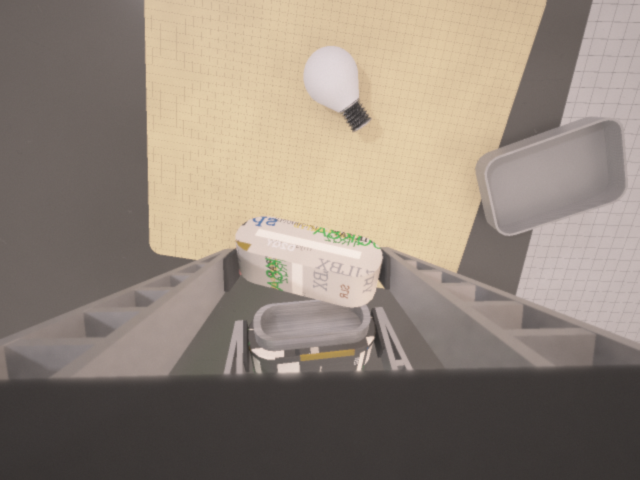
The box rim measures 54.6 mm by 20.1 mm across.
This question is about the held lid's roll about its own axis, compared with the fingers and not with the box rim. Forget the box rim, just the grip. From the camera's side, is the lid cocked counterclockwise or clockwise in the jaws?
clockwise
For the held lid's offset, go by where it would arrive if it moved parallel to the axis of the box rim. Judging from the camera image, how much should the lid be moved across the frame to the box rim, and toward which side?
2.8 mm toward the right
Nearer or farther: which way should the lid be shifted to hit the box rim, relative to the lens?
Nearer
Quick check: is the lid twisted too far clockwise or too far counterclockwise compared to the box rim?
clockwise
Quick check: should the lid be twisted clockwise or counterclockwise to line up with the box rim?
counterclockwise
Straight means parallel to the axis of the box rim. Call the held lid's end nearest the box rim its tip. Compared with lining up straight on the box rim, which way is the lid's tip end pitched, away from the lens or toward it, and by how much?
Toward the lens, 3°
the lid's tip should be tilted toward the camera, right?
no
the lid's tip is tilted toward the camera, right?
yes
